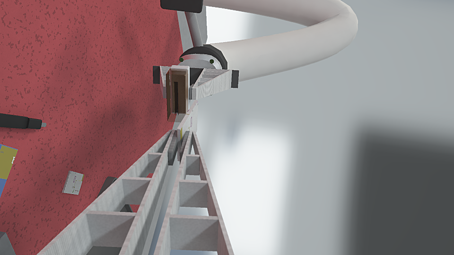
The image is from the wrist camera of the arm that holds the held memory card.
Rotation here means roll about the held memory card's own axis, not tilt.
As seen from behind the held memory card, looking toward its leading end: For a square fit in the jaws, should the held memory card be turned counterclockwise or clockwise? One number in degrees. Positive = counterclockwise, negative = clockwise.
2
